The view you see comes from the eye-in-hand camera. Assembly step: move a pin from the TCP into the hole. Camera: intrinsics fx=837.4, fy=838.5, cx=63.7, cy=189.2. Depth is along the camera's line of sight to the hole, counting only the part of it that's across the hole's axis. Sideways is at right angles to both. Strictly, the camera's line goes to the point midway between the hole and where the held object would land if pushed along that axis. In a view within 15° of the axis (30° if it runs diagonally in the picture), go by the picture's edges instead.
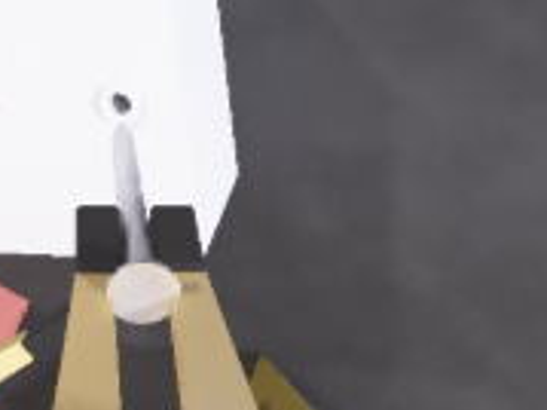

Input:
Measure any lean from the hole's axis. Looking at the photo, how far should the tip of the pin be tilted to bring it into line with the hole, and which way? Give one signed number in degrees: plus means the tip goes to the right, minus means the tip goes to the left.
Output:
16°
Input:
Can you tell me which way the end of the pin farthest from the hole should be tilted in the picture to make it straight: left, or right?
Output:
Left
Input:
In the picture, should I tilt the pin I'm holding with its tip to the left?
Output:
No
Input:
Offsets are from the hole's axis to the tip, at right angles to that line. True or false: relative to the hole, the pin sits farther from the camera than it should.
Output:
False
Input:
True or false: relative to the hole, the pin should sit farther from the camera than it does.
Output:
True
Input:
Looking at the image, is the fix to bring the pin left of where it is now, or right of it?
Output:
The fix is to bring it left.
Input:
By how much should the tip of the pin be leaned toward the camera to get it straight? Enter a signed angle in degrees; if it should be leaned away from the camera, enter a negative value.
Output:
15°
